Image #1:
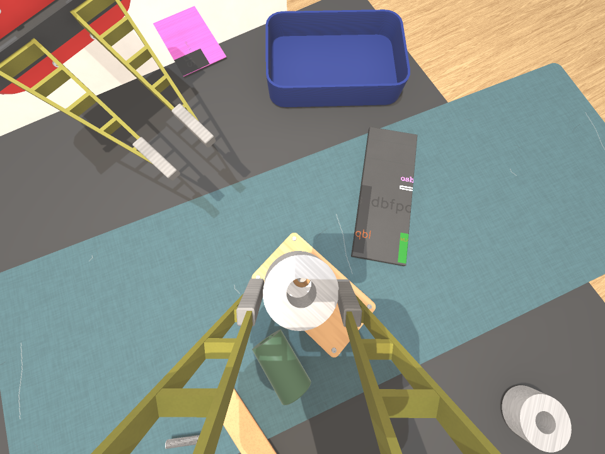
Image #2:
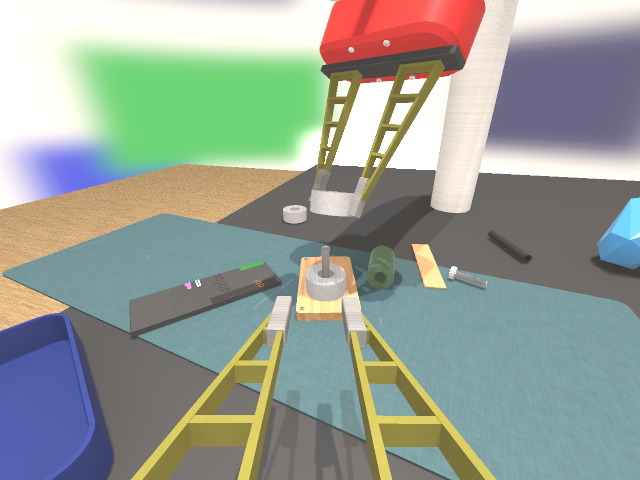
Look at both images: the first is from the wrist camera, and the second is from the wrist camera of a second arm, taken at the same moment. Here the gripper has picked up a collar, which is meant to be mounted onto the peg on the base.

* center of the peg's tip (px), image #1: (302, 276)
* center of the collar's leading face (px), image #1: (297, 284)
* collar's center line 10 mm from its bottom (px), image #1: (299, 288)
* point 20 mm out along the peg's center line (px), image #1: (302, 275)
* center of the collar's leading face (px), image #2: (332, 213)
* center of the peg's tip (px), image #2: (325, 247)
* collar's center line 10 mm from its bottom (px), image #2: (333, 201)
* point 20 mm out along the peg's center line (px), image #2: (325, 227)
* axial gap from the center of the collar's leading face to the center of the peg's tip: 3.30 cm
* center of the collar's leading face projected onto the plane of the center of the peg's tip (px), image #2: (331, 246)
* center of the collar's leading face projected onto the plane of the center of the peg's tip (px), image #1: (298, 284)
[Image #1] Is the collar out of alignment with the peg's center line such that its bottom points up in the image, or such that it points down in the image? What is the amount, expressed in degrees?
14° up
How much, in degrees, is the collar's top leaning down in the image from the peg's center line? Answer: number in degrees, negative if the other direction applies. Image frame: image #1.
14
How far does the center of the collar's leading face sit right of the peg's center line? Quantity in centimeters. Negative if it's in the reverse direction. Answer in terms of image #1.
-0.27
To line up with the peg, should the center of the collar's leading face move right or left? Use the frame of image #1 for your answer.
right
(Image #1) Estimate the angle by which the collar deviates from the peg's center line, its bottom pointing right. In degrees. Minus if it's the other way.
-6
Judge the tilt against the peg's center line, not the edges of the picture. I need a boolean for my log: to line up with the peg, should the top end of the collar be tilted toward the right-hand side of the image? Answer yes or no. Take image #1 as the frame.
no
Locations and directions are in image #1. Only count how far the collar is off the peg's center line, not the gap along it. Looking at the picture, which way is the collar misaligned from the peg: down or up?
Down
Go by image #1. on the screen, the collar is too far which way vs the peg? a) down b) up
a
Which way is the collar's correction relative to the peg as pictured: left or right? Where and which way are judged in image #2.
Left
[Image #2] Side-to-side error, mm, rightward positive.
5.8 mm
